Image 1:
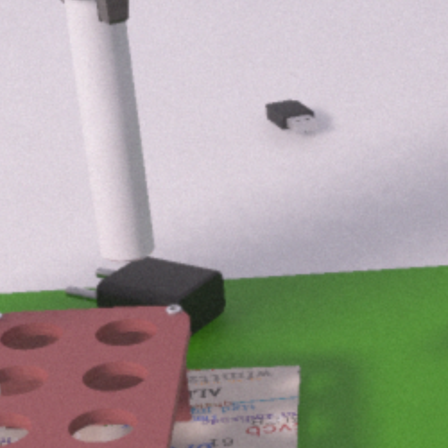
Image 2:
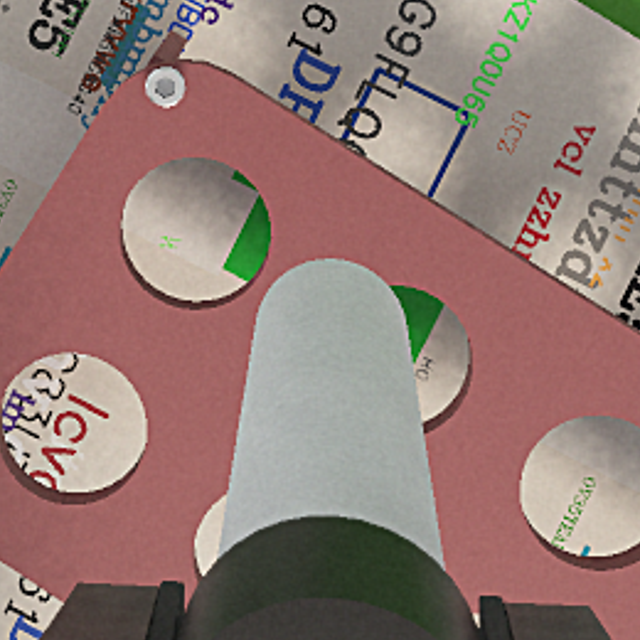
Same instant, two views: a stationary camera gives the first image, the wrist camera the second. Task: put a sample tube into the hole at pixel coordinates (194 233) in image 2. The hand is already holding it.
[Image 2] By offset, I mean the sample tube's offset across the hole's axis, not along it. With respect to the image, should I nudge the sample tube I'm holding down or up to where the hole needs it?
up
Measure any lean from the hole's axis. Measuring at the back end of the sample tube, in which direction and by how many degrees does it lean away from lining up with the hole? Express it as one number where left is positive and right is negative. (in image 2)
+1.5°
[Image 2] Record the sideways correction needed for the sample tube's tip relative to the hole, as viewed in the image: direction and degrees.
Left, 1.5°
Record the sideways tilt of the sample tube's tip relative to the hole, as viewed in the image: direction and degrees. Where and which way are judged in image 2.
Right, 1.5°
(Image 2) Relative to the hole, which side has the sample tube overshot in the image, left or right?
Right
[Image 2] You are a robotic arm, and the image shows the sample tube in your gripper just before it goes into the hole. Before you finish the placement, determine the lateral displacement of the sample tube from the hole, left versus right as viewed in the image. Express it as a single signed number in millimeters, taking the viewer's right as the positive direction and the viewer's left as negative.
+16.3 mm
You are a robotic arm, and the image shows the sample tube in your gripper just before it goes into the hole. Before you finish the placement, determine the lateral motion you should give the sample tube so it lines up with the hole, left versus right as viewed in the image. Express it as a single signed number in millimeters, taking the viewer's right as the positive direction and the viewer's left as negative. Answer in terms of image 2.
-16.3 mm
